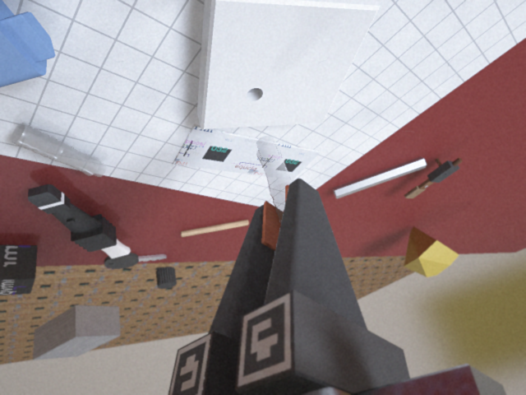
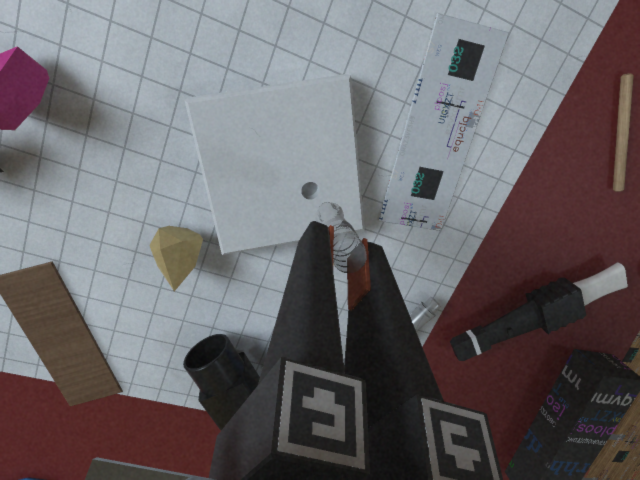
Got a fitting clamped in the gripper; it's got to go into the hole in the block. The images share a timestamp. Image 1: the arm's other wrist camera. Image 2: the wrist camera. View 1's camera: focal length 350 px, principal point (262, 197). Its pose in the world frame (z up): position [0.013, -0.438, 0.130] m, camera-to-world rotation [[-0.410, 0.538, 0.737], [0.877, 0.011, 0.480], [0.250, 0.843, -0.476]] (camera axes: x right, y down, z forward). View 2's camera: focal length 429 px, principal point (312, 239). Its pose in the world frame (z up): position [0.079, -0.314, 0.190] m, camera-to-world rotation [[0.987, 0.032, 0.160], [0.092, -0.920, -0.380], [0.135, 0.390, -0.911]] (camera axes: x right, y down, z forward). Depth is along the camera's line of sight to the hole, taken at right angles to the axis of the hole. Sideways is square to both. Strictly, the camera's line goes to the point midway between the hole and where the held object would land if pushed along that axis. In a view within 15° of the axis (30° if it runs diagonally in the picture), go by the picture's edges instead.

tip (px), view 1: (264, 141)
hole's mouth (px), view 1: (254, 94)
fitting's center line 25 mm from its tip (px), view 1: (282, 189)
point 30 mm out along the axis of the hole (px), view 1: (271, 145)
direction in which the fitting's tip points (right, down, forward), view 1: [-0.28, -0.83, 0.48]
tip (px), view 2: (327, 211)
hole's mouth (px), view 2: (310, 190)
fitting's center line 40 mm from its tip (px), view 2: (347, 253)
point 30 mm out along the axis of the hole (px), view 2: (320, 214)
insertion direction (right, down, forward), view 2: [-0.13, -0.39, 0.91]
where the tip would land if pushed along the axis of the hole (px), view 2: (317, 192)
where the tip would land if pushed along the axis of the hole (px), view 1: (251, 99)

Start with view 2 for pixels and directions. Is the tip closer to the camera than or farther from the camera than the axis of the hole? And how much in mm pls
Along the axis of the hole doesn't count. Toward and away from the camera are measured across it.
farther, 2.0 mm

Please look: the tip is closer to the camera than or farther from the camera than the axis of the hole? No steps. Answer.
farther

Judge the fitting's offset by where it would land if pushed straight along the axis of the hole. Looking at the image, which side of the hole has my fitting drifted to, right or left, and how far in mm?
Right, 2.6 mm

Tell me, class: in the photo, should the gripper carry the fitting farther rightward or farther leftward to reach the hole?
It should carry it farther leftward.

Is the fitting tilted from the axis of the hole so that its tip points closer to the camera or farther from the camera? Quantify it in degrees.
farther, 2°

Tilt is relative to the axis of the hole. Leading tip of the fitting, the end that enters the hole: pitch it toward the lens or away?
Toward the lens

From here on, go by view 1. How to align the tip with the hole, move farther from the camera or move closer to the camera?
closer
